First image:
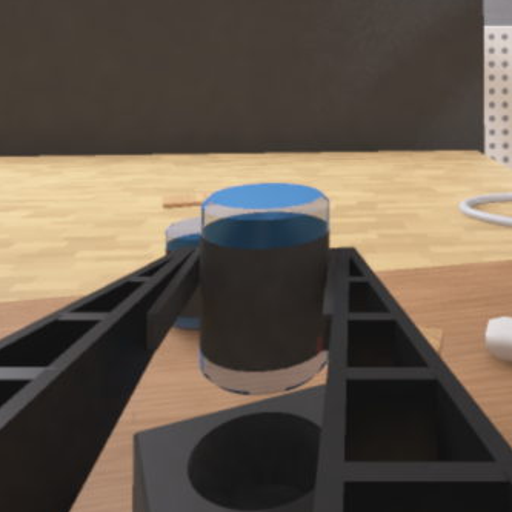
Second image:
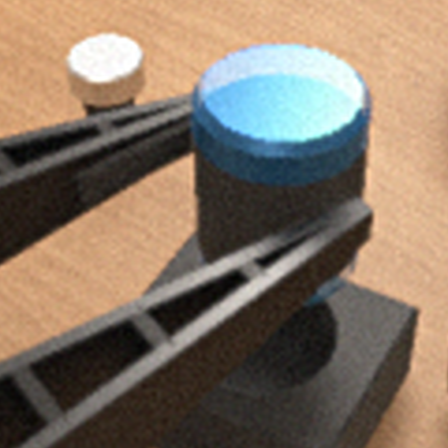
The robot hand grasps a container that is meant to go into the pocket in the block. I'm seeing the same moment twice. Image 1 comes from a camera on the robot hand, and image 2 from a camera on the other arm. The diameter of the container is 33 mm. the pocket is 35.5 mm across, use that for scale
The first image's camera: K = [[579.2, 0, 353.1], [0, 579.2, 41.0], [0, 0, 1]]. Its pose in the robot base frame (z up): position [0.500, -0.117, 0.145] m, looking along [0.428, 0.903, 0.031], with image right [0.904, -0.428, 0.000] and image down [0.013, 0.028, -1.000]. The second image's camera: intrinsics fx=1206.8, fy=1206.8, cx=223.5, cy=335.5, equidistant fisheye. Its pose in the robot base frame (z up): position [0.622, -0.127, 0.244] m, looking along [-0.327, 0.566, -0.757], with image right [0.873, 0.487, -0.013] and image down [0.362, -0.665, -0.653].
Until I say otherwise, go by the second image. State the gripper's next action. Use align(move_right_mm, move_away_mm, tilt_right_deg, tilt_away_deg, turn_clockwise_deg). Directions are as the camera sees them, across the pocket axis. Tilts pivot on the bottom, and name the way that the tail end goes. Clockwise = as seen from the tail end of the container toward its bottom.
align(-4.1, -3.0, 0, 0, 0)
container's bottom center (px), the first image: (265, 363)
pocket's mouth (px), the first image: (261, 455)
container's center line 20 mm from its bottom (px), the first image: (265, 284)
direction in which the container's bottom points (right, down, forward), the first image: [0.00, 1.00, -0.03]
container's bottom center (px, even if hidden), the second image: (277, 255)
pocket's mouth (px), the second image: (257, 329)
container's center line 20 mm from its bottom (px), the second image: (279, 183)
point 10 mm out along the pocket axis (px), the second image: (257, 298)
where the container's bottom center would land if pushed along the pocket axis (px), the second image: (275, 319)
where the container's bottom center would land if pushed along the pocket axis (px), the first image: (265, 441)
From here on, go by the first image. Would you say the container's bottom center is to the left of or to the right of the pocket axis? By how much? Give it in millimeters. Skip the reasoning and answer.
1 mm right
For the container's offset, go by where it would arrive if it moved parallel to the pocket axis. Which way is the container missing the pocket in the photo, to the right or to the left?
It's missing it to the right.
